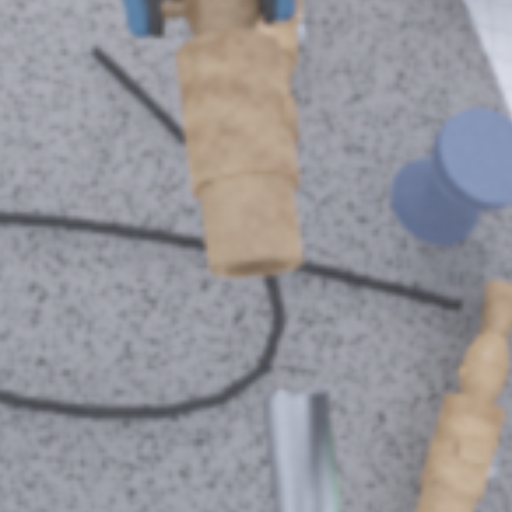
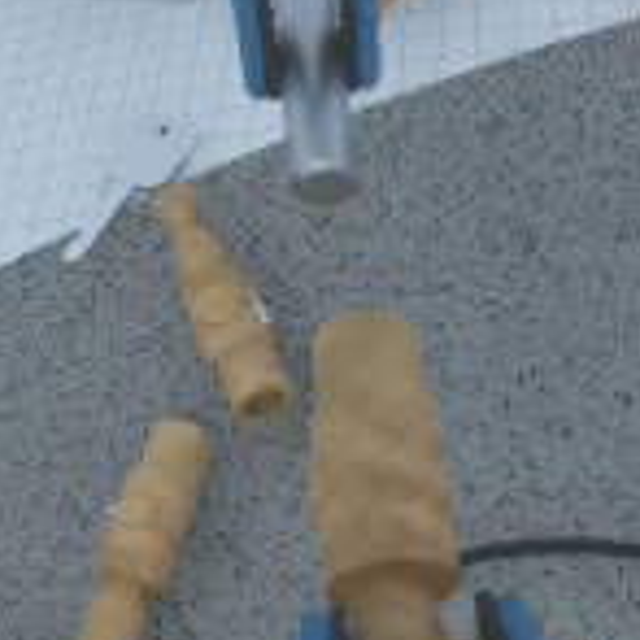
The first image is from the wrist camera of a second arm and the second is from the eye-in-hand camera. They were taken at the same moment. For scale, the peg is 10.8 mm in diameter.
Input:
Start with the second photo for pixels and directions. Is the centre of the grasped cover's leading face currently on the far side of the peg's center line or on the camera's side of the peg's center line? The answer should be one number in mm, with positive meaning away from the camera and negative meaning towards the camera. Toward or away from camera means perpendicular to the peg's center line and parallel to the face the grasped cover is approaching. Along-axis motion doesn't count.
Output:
10
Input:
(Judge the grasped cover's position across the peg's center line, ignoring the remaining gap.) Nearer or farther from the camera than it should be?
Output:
farther
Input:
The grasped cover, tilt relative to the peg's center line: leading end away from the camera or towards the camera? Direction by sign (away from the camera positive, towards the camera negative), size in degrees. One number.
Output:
-1
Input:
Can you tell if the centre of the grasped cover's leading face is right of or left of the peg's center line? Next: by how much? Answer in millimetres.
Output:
3 mm right
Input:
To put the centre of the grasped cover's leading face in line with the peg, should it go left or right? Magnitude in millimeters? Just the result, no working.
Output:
3 mm left
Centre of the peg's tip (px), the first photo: (294,390)
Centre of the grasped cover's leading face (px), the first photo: (256,267)
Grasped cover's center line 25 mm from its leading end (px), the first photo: (239,135)
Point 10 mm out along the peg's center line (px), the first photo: (287,329)
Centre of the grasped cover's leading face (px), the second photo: (364,338)
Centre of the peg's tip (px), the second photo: (325,188)
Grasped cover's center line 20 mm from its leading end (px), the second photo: (377,449)
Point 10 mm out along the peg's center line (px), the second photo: (330,234)
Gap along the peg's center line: 23 mm
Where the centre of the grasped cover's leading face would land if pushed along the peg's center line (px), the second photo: (351,229)
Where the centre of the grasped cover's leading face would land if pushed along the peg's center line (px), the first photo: (272,397)
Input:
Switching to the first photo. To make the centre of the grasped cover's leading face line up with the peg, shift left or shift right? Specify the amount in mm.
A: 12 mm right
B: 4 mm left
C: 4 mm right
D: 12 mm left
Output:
C
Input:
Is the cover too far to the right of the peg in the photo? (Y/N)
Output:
N
